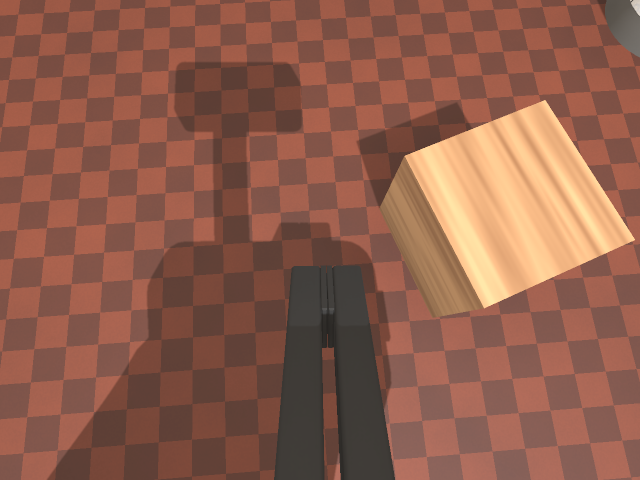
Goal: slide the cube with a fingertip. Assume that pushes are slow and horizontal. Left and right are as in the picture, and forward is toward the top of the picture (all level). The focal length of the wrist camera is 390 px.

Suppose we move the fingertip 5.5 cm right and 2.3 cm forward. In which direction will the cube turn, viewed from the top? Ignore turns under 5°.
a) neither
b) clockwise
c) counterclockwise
a

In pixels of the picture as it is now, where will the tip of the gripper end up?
[483, 216]

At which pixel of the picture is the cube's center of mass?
[482, 221]
